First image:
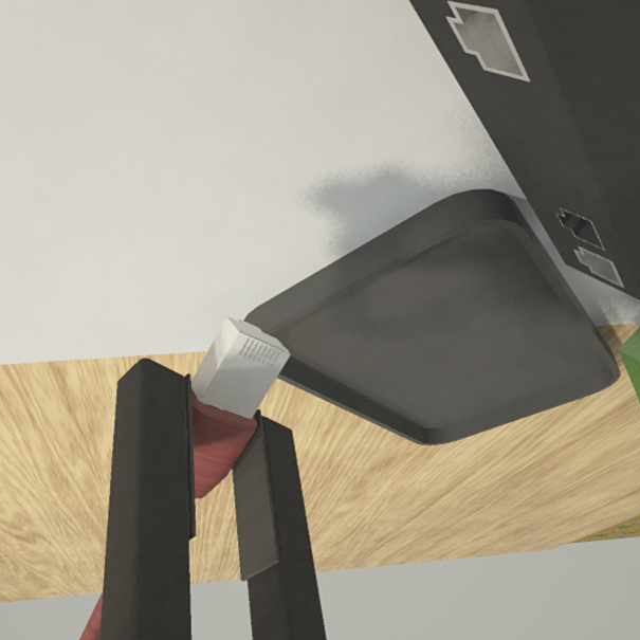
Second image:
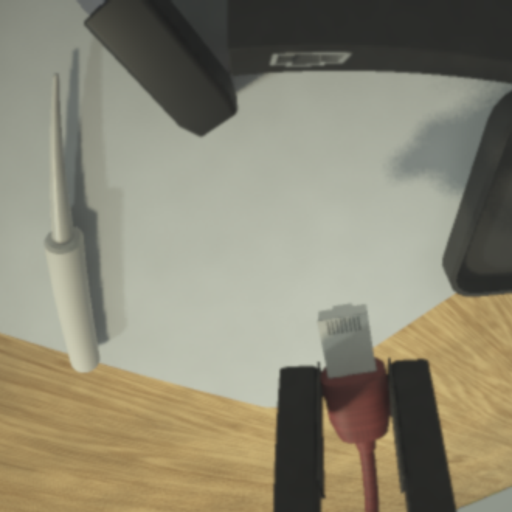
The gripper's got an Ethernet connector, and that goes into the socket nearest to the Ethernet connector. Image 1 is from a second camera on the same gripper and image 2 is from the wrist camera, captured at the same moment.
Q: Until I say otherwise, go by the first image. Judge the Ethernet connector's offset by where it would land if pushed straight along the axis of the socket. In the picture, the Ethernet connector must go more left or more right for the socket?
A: More right

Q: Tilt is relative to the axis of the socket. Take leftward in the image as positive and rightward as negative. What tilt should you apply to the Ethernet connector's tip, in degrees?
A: -5.0°

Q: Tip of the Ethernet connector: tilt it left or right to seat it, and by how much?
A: Right by 5.0°

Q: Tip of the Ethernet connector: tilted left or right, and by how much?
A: Left by 5.0°

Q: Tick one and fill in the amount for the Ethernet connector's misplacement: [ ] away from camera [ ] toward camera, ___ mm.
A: Away from camera, 12.1 mm

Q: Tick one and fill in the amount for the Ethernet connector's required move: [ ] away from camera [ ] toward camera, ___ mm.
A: Toward camera, 12.1 mm

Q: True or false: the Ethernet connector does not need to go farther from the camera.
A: True

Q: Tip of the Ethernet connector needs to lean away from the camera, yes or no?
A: Yes

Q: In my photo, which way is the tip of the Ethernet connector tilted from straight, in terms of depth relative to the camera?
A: Toward the camera

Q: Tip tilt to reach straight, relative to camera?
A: 3.7° away from the camera.
